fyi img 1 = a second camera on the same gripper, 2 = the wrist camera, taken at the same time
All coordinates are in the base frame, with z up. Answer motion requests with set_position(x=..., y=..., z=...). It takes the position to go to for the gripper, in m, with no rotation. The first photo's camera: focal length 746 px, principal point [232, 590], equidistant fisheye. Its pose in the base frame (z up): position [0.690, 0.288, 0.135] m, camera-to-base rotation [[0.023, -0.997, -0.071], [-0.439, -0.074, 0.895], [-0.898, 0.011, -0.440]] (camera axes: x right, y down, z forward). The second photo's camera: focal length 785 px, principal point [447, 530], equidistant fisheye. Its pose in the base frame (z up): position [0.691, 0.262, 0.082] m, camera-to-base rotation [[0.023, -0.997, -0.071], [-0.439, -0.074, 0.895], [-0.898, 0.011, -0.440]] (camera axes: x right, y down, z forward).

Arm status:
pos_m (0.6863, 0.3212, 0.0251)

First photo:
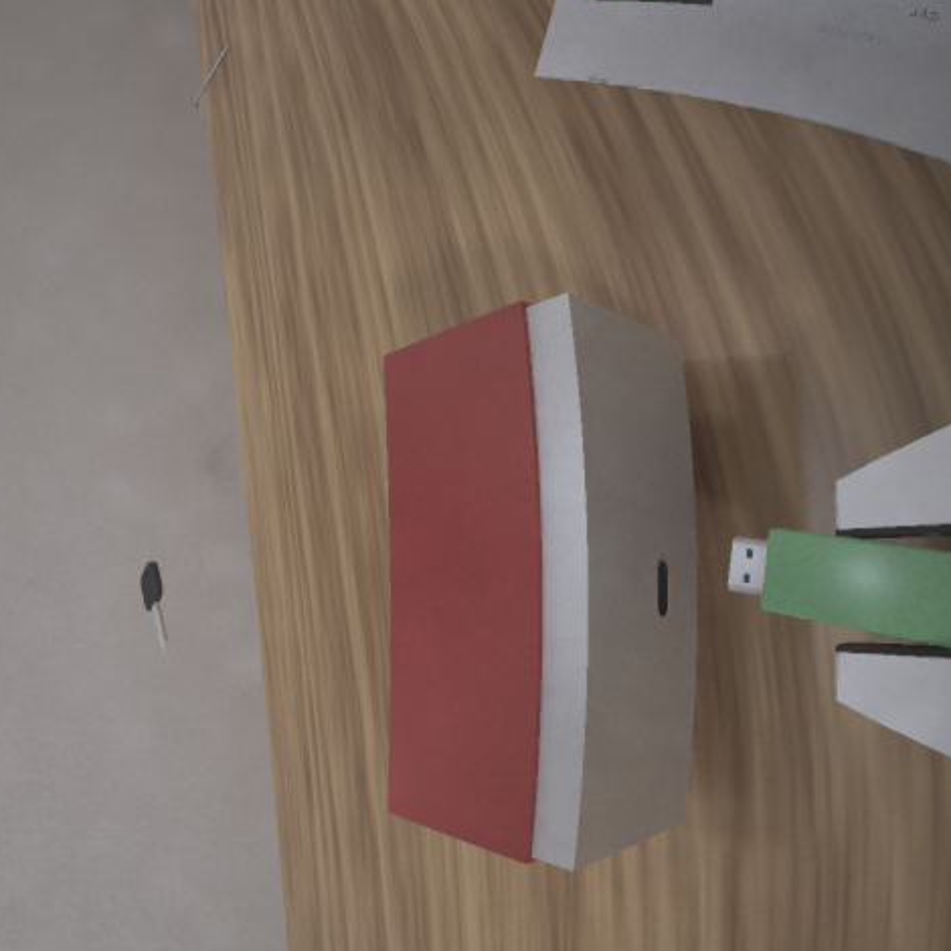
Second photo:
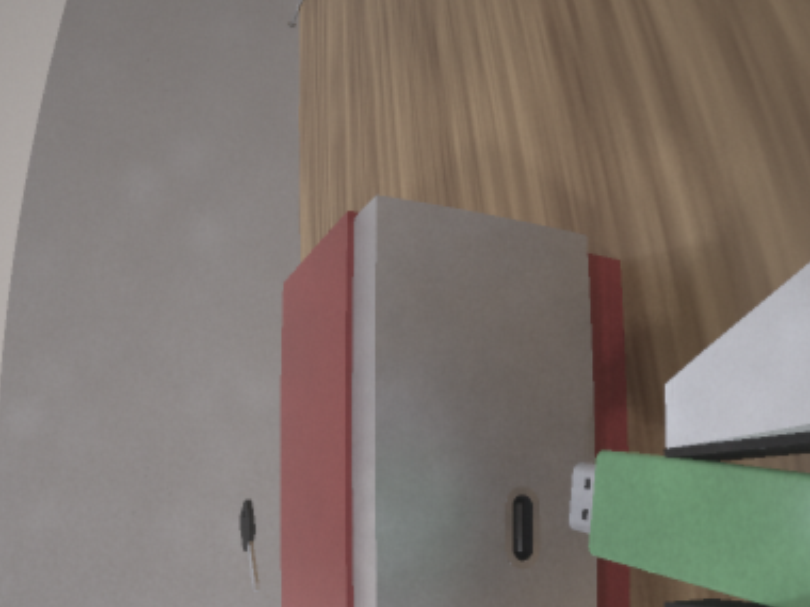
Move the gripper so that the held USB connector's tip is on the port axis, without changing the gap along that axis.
set_position(x=0.6825, y=0.3209, z=0.0249)
